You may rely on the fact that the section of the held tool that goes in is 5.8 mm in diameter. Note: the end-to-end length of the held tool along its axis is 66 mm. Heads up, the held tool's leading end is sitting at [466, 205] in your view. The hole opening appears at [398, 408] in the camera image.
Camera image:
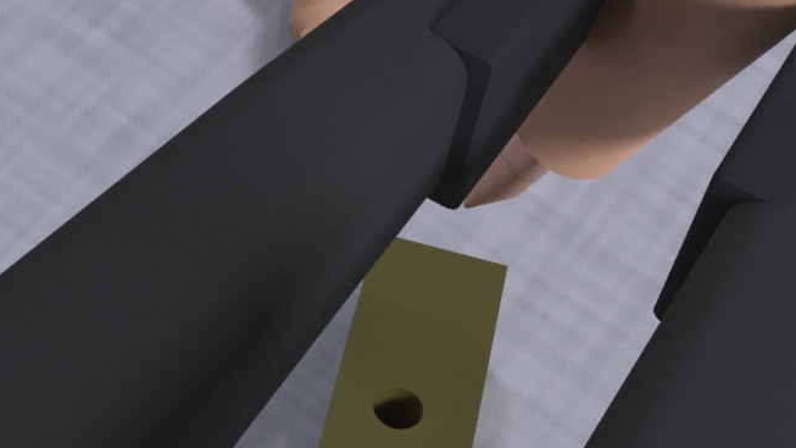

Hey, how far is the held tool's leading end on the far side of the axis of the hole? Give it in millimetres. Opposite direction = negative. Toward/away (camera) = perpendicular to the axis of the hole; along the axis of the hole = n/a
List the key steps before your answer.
Tip at [466, 205], hole at [398, 408]
Gap along the axis ≈ 36.9 mm
Pushed straight in, it lands at [410, 391]
Its miss has a component of 20.0 px away from the camera
Scale that way ≈ 6.26 px/mm
Offset = 20.0 / 6.26 = 3.2 mm
Final answer: 3.2
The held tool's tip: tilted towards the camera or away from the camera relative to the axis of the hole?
away
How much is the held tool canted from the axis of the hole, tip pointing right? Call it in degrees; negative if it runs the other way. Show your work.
Tip at [466, 205]
30 mm back along its center line: [606, 88]
If it were straight, that would be at [523, 14]
The difference has a component of 99.6 px right
At about 9.95 px/mm, that's 99.6 / 9.95 = 10.0 mm
Its back end leans asin(10.0 / 30) = 19° that way, so its tip points left
Final answer: -19
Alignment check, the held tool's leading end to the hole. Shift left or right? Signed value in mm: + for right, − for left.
-0.9
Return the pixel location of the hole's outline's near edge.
[392, 427]
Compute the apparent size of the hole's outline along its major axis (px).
51 px
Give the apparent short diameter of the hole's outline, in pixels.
41 px
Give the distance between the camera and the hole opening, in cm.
23.6 cm
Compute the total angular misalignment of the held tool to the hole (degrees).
22°
